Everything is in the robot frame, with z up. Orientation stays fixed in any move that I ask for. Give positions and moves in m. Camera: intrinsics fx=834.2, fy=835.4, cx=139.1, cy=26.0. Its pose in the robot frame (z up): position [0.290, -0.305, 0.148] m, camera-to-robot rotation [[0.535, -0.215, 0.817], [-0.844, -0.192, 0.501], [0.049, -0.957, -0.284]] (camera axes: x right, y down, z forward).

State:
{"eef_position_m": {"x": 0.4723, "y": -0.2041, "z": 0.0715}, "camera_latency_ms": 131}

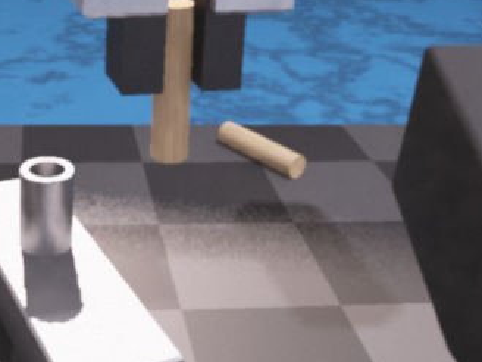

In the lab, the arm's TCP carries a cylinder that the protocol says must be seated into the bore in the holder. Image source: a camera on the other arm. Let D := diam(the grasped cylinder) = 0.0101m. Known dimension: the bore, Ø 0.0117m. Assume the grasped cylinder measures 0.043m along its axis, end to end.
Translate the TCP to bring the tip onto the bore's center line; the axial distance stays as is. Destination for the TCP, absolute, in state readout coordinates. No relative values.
{"x": 0.4747, "y": -0.1602, "z": 0.0715}

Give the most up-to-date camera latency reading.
131 ms
